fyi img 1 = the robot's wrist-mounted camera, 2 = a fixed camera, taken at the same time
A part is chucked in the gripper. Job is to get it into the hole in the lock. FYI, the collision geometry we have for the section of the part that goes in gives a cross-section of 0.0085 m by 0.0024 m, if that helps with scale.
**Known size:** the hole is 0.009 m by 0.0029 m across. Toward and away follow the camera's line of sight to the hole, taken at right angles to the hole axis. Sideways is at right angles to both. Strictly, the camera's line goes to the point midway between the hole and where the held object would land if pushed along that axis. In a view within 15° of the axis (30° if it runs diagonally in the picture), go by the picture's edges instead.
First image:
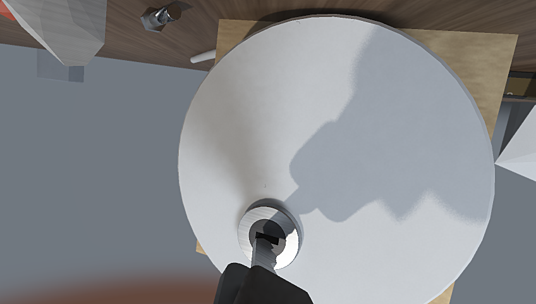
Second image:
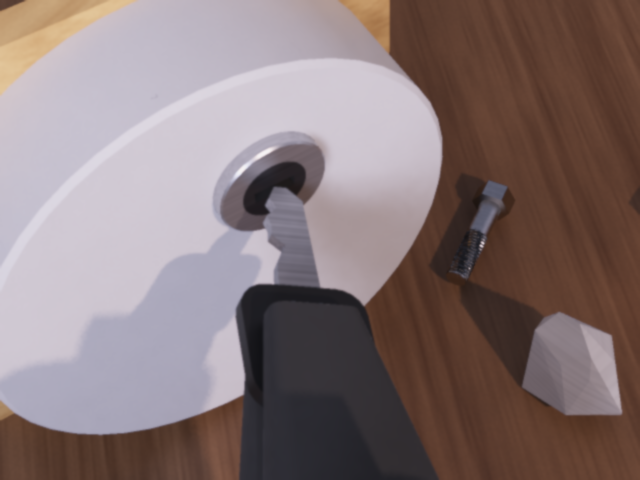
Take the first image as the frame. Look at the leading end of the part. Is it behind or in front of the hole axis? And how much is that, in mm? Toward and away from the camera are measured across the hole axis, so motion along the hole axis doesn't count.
Behind, 1 mm
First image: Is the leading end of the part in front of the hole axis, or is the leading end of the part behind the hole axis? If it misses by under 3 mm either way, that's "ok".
ok
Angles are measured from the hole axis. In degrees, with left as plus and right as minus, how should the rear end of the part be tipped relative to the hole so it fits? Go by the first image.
+18°
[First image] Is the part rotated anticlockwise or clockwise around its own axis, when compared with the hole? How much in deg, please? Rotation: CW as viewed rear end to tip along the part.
Clockwise, 24°
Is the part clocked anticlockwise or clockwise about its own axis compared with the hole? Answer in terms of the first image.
Clockwise
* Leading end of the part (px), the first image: (265, 242)
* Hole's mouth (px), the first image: (267, 238)
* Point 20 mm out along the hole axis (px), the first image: (243, 263)
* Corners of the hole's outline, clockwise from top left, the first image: (256, 231), (279, 238), (278, 245), (255, 238)
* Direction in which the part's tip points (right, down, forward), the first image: [0.00, -0.18, 0.98]
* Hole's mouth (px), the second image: (274, 188)
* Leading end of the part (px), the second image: (278, 191)
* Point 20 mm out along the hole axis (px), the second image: (326, 258)
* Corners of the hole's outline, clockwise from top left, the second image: (254, 194), (293, 174), (294, 183), (255, 202)
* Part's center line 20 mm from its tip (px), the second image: (294, 273)
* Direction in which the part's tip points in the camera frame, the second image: [-0.17, -0.80, 0.58]
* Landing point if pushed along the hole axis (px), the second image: (273, 185)
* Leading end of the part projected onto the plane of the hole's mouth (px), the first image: (266, 241)
